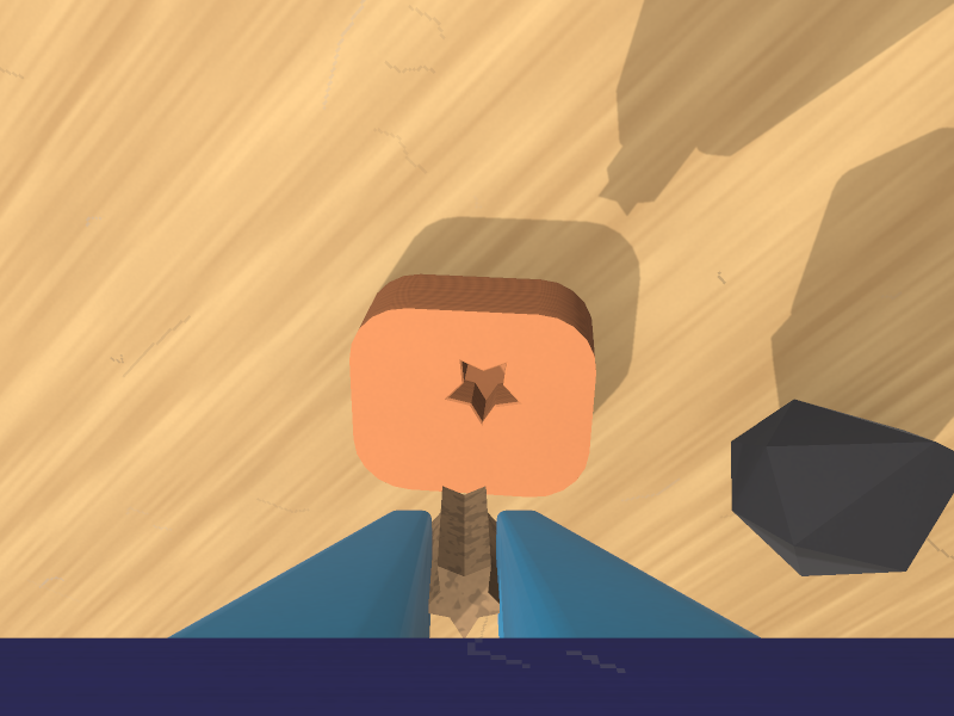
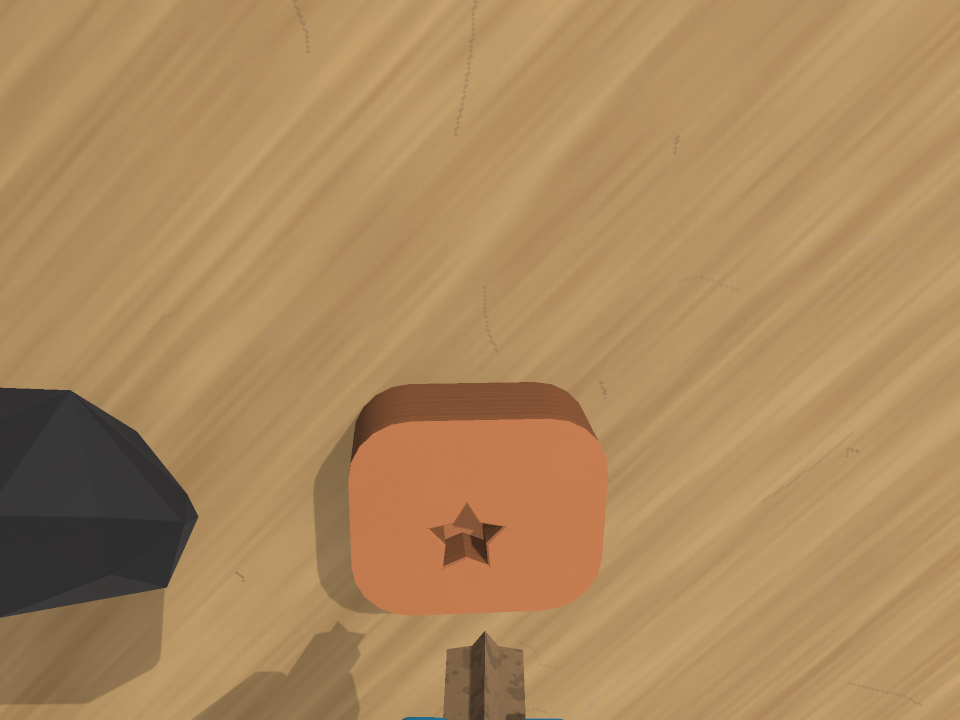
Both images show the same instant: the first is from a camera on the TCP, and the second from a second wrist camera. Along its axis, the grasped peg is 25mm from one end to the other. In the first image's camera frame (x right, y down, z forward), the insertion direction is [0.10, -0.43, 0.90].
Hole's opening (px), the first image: (483, 390)
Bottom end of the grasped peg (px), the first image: (464, 513)
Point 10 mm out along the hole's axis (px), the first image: (478, 417)
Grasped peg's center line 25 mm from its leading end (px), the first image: (464, 599)
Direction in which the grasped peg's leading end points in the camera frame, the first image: [0.00, -0.24, 0.97]
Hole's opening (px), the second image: (466, 539)
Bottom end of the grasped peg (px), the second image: (484, 657)
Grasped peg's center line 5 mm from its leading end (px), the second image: (484, 688)
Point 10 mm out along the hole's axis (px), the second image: (470, 571)
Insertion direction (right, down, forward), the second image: [-0.09, -0.33, 0.94]
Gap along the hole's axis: 34.6 mm
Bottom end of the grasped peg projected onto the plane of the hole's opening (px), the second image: (466, 527)
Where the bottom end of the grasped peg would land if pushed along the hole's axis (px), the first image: (482, 401)

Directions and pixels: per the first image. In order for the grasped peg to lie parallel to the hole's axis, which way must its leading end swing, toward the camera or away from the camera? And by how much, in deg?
Toward, 13°

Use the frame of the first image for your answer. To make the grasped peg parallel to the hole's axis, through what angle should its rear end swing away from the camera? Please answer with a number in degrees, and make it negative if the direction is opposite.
13

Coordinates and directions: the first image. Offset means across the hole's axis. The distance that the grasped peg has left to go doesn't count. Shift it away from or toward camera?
Toward

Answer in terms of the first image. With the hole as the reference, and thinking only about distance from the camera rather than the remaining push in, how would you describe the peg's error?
Further from the camera than the target

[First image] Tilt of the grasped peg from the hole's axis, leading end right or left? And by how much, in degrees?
Left, 4°

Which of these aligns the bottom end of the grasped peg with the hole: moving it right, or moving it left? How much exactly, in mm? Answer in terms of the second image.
Left, 0.4 mm

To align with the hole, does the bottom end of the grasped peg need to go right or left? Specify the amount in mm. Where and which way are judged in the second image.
Left, 0.4 mm

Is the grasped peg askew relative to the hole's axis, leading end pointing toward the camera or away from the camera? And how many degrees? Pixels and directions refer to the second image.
Toward, 11°
